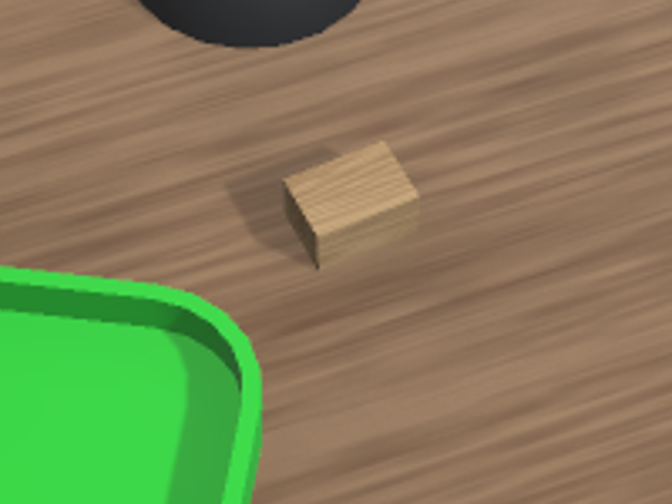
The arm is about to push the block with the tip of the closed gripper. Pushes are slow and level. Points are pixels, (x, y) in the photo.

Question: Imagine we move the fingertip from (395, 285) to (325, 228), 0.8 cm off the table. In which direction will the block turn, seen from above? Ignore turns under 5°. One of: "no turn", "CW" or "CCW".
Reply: CW

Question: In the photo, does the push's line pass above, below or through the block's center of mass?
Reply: Below it

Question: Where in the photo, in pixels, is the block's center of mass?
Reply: (351, 205)

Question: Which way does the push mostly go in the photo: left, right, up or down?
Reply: left
